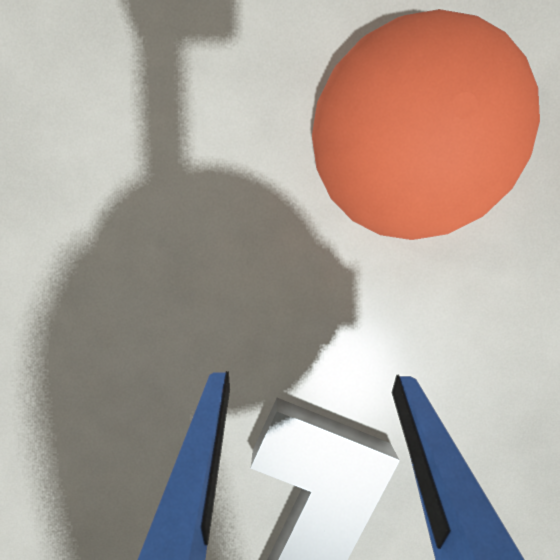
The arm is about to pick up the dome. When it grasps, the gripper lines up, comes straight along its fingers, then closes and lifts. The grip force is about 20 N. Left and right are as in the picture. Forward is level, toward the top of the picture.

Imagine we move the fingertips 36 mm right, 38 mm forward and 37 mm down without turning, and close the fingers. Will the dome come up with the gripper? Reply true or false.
false

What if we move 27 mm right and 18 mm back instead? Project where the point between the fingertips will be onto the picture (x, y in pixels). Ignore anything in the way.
(405, 441)

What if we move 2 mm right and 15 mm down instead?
(313, 361)

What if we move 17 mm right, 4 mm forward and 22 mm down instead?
(357, 340)

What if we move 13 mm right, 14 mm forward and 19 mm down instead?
(347, 316)

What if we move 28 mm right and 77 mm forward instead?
(431, 80)
